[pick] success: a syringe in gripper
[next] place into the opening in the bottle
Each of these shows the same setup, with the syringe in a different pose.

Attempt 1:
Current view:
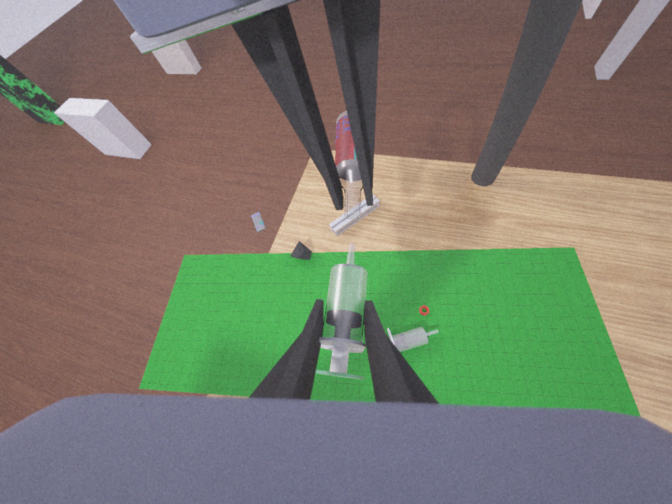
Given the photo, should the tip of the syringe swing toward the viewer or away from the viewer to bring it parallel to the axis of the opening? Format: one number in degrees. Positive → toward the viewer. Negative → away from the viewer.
9.4
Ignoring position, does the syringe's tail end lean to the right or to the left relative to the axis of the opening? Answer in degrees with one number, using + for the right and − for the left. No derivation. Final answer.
-5.2
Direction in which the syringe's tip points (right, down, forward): [0.12, -0.89, 0.44]

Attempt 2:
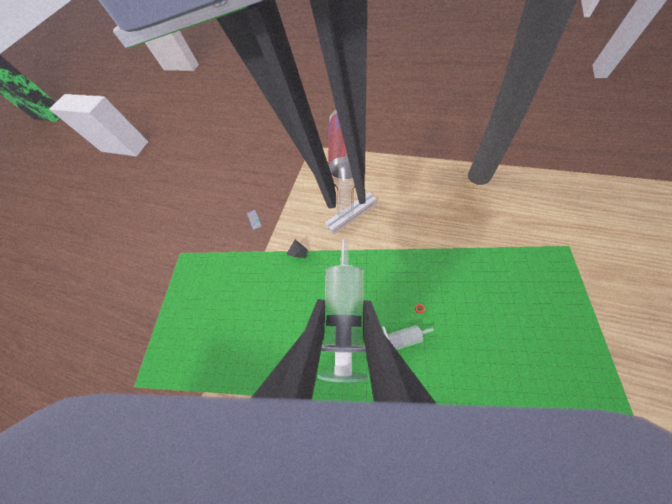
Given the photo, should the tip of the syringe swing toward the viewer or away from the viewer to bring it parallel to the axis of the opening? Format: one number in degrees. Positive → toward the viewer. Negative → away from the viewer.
0.0
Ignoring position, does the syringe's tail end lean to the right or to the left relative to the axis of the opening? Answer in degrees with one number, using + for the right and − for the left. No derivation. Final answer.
0.0
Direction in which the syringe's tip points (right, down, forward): [0.02, -0.96, 0.29]

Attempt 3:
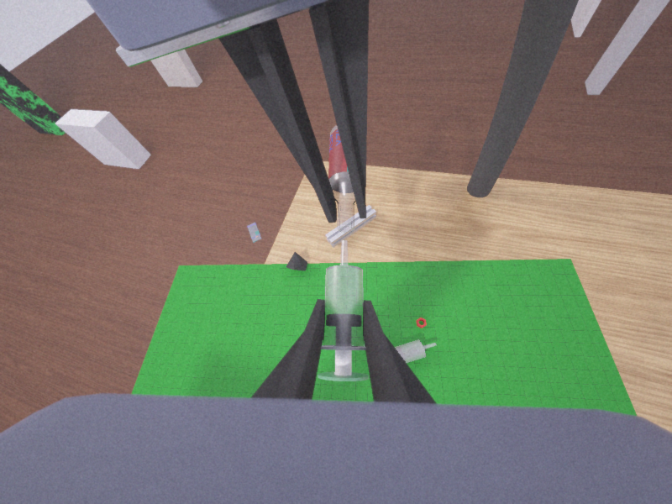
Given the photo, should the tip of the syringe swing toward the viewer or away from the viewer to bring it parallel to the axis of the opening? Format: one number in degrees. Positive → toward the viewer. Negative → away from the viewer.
-0.5
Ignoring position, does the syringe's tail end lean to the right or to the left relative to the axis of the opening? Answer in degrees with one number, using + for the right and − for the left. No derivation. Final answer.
0.1
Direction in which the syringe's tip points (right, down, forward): [0.02, -0.95, 0.32]

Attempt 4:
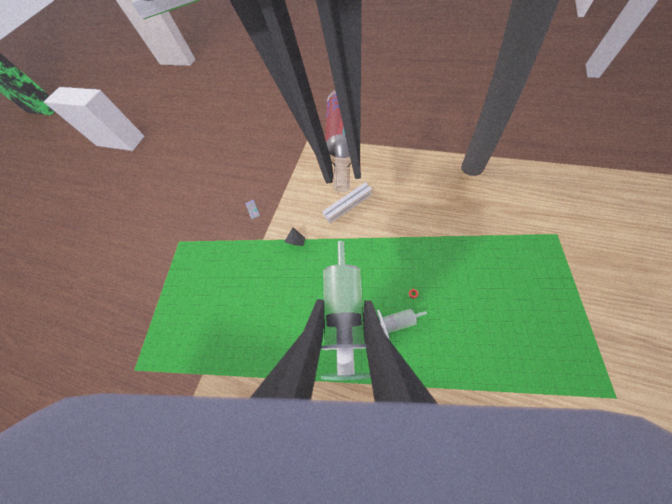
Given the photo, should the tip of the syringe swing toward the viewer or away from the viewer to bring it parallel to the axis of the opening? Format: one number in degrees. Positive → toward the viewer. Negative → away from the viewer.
4.7
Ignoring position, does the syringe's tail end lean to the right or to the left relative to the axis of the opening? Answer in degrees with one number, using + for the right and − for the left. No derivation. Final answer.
3.1
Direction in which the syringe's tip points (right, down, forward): [-0.03, -0.93, 0.36]

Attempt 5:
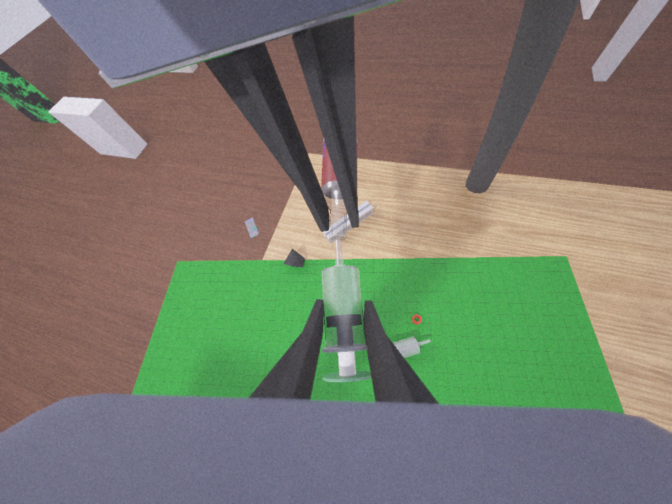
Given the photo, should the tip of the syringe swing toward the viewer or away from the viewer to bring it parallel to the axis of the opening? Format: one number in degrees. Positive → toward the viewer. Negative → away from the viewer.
0.6
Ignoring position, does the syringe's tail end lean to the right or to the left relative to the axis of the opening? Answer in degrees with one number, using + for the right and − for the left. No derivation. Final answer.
5.1
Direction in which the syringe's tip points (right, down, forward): [-0.07, -0.95, 0.30]

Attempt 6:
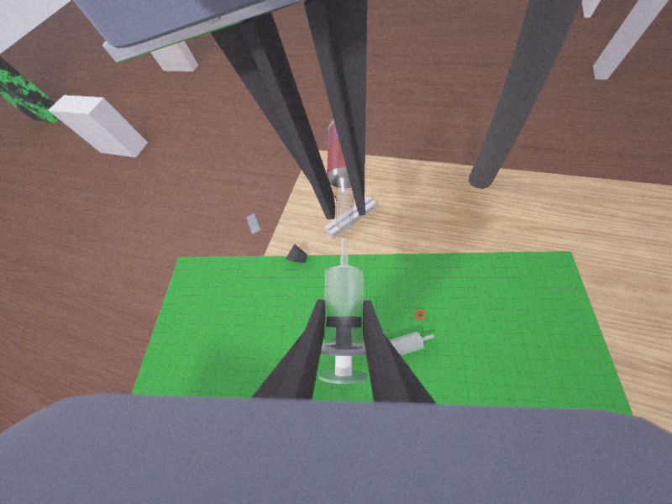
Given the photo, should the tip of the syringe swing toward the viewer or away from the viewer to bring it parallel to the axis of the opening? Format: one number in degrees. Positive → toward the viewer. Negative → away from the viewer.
-3.8
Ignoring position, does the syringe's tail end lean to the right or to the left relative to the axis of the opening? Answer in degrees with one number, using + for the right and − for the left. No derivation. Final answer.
0.4
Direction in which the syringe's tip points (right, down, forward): [0.01, -0.97, 0.23]

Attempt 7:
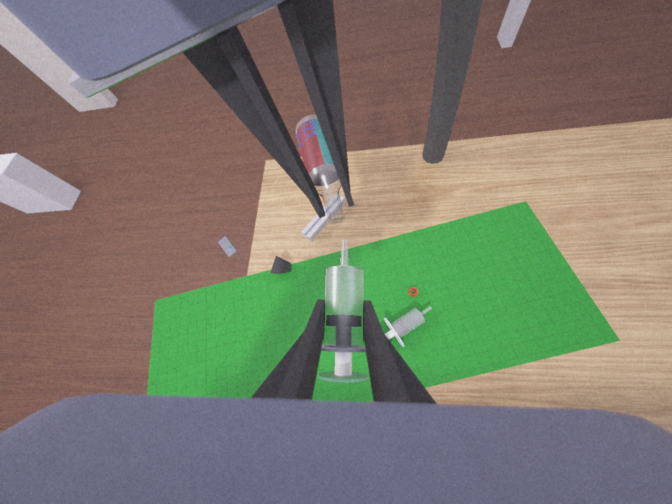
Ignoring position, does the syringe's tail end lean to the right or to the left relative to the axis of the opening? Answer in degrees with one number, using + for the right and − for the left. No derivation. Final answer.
-15.3
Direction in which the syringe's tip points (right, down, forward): [0.02, -0.96, 0.29]

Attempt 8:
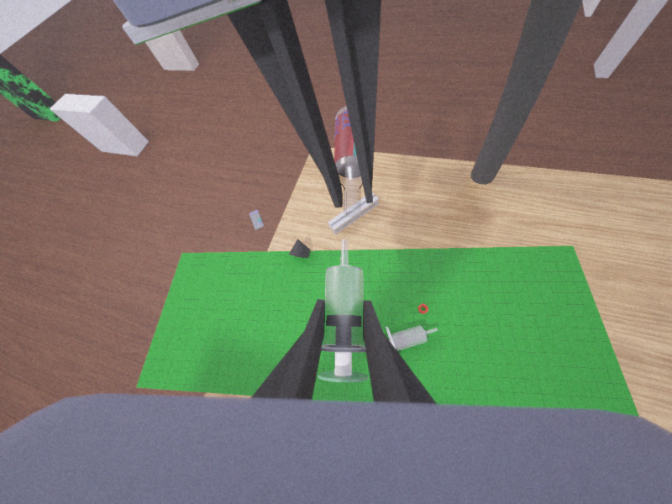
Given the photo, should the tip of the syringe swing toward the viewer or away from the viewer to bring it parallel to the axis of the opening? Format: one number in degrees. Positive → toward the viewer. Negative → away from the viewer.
0.0
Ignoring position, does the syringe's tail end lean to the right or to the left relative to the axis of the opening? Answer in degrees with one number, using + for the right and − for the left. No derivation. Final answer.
0.1
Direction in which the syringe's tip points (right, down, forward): [0.02, -0.96, 0.29]
